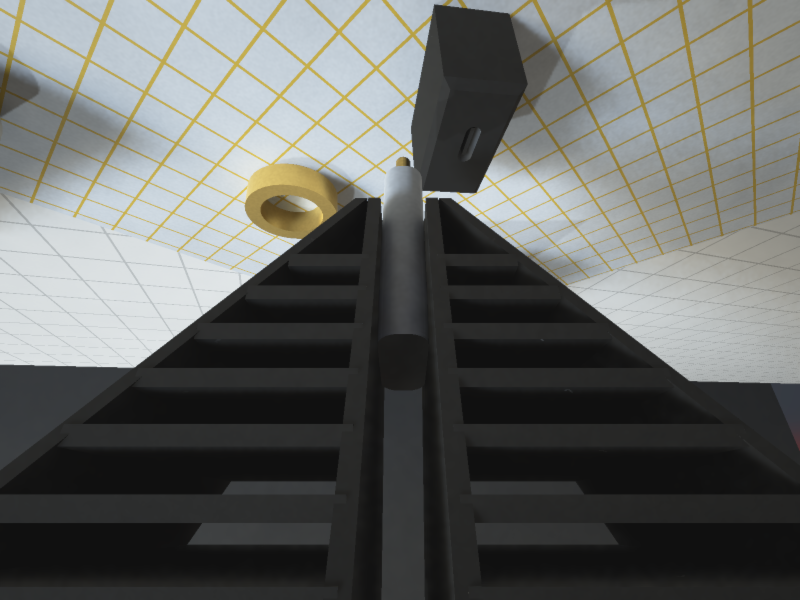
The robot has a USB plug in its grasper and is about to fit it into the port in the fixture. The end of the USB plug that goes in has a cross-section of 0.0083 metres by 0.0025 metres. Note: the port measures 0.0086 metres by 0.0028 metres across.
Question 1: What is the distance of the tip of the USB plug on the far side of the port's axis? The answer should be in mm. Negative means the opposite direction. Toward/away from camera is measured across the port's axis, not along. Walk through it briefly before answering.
Tip at (403, 177), port at (468, 145)
Gap along the axis ≈ 9.3 mm
Pushed straight in, it lands at (400, 137)
Its miss has a component of 18.3 px closer to the camera
Scale that way ≈ 4.06 px/mm
Offset = 18.3 / 4.06 = 4.5 mm
Answer: -4.5

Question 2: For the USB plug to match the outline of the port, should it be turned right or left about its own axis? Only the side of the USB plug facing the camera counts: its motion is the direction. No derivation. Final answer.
Right

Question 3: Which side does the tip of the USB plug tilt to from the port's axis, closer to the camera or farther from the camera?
Farther

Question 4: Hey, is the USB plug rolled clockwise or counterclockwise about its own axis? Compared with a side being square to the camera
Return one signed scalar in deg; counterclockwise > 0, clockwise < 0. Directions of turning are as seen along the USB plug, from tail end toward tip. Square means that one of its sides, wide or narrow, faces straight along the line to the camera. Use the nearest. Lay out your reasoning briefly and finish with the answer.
Across its tip, its midline runs from (396, 177) to (410, 177)
Square to the camera, that would run from (396, 177) to (410, 177)
So it's rolled about 0°
Answer: 0
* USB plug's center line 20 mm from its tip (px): (403, 260)
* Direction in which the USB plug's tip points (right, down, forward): [0.00, -0.80, 0.61]
